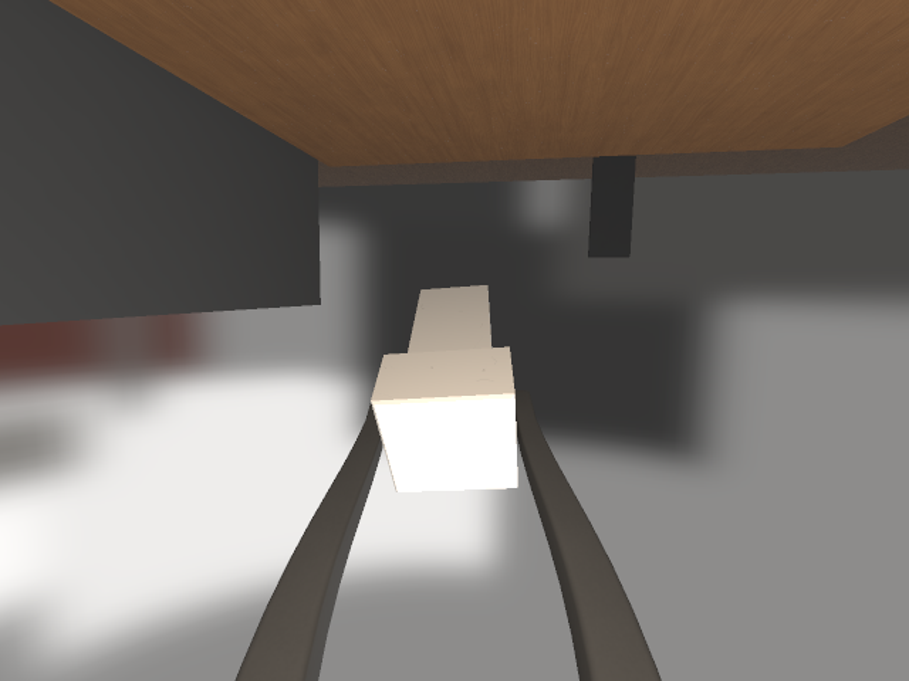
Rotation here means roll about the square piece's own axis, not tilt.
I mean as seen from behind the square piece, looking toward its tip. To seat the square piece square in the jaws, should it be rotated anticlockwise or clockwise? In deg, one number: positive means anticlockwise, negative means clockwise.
-6
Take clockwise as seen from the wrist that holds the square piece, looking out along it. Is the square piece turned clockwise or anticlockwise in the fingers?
Anticlockwise
